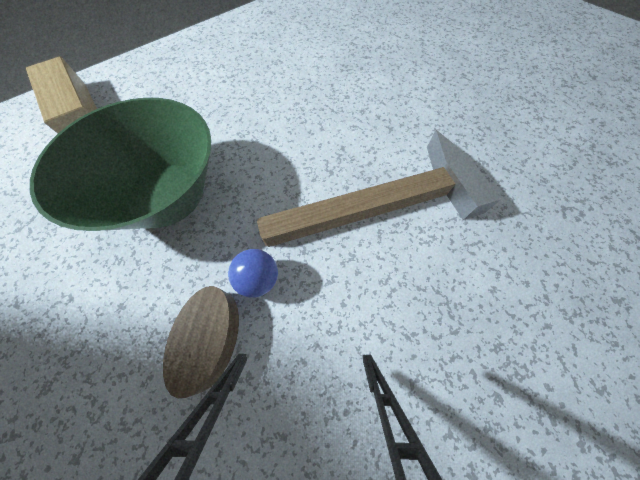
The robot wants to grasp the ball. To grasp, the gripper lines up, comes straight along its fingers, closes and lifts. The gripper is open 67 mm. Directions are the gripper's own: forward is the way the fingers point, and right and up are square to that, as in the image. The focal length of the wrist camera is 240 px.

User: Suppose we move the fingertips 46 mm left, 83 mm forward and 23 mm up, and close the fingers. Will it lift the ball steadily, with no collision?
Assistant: Yes

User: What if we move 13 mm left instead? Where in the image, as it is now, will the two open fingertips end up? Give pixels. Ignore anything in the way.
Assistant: [225, 356] and [341, 357]

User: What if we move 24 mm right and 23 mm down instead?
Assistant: [289, 392] and [402, 393]
